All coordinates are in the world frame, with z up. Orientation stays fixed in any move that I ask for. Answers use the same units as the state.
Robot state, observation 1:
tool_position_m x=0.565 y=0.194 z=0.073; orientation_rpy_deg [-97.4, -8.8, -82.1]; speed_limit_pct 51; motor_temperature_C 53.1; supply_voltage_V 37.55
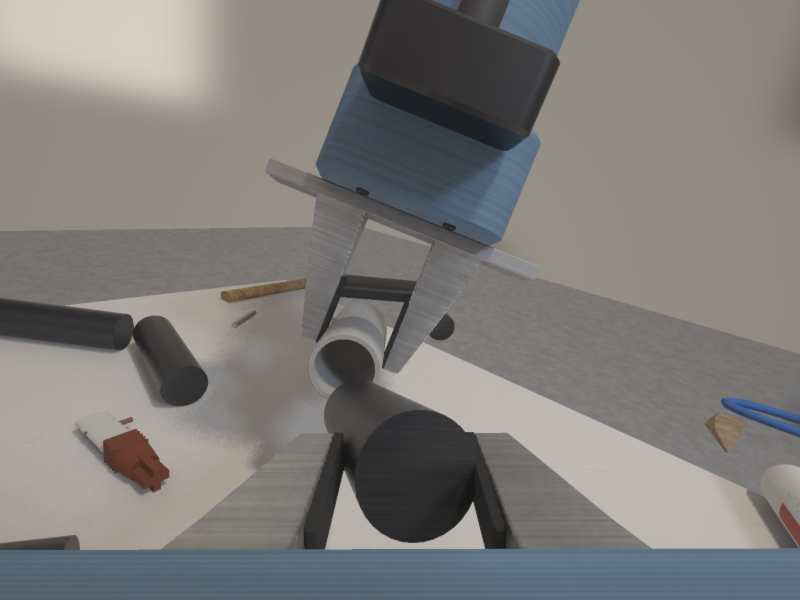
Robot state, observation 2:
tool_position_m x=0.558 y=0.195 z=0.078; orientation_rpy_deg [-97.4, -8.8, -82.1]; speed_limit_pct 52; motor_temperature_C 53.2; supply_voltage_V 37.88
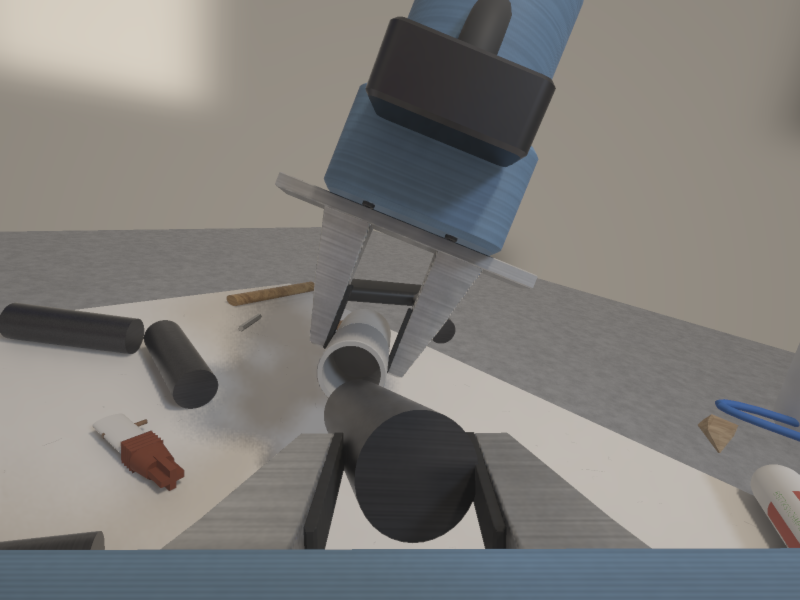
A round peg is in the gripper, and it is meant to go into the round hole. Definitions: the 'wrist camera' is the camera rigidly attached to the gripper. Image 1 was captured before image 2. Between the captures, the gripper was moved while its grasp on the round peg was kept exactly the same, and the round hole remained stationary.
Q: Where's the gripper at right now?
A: x=0.558 y=0.195 z=0.078

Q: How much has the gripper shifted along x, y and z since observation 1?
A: x=-0.007 y=0.001 z=0.005
